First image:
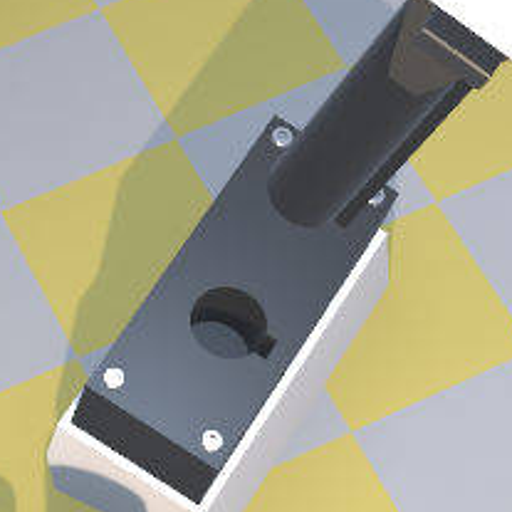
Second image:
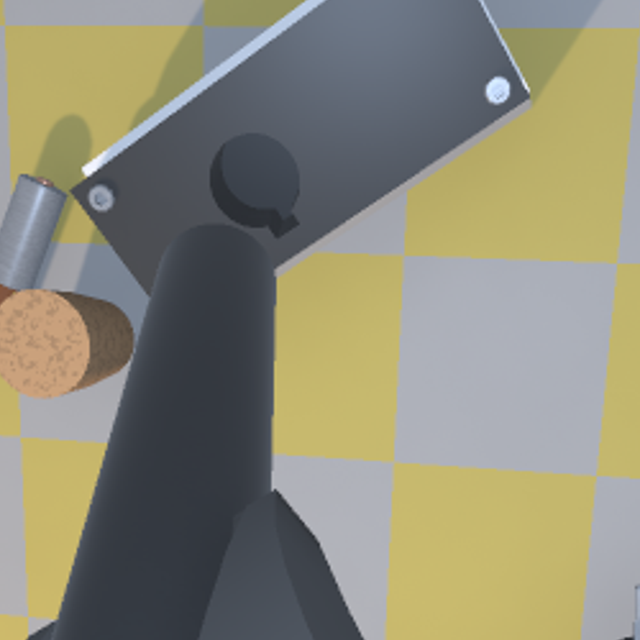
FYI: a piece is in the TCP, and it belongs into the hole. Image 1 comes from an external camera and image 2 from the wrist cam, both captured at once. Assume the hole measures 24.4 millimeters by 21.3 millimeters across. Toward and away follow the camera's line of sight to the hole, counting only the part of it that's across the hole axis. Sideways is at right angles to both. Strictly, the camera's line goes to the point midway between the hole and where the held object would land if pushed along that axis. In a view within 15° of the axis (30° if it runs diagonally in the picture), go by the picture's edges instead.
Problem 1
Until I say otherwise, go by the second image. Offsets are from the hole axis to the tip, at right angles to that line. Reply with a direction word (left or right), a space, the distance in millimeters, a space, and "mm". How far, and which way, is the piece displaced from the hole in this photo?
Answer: right 1 mm
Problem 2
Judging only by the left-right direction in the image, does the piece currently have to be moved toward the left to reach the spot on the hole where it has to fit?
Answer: Yes
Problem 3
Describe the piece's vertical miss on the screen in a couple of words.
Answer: Too far down
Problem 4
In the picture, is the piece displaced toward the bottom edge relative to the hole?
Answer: Yes
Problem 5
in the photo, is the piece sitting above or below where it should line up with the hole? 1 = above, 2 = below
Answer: 2
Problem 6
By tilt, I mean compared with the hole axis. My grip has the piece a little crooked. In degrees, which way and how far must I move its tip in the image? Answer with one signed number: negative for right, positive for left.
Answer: -4°
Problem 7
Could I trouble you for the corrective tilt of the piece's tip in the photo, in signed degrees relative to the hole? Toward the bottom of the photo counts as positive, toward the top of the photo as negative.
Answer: +6°
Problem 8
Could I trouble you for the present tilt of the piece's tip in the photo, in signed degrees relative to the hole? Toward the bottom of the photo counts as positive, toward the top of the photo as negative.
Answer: -6°
